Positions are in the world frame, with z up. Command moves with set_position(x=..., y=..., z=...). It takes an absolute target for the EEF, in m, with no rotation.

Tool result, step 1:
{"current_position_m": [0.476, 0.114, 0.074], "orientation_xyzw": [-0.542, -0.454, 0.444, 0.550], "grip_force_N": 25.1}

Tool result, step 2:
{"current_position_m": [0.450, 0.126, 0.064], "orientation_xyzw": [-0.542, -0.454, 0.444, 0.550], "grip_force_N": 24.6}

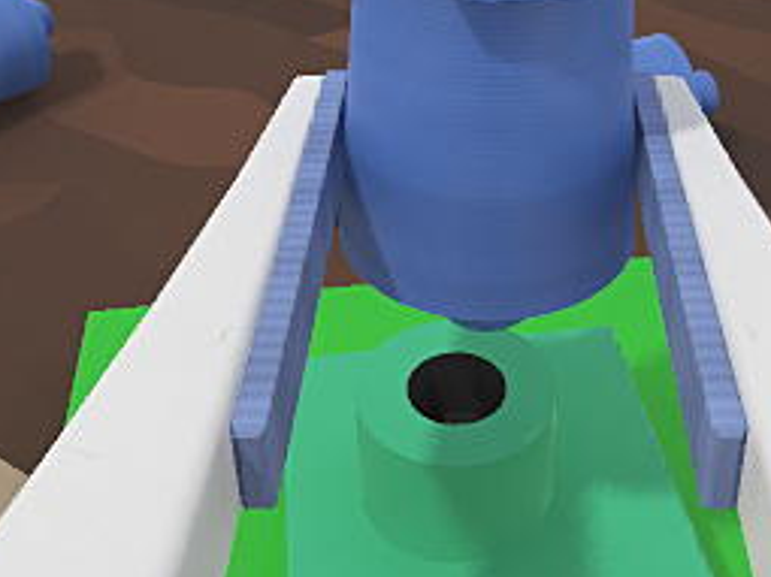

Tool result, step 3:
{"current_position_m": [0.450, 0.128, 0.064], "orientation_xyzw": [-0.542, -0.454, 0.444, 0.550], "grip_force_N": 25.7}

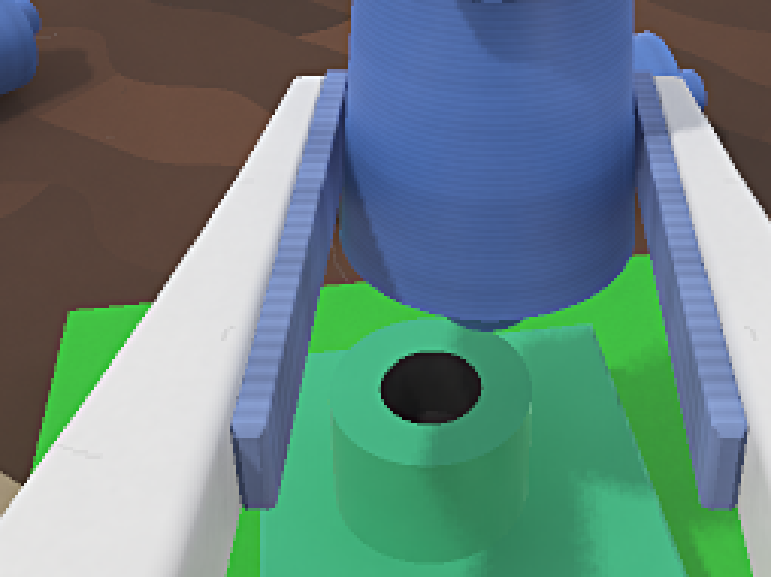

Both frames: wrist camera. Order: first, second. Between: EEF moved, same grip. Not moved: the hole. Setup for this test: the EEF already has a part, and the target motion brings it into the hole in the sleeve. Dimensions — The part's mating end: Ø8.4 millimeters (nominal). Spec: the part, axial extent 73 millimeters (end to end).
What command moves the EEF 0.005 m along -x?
set_position(x=0.445, y=0.128, z=0.064)

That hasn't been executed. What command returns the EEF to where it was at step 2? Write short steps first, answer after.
Now at [0.450, 0.128, 0.064]
Move by [0.000, -0.002, 0.000]
x: 0.450 + 0.000 = 0.450
y: 0.128 - 0.002 = 0.126
z: 0.064 + 0.000 = 0.064
Final answer: set_position(x=0.450, y=0.126, z=0.064)
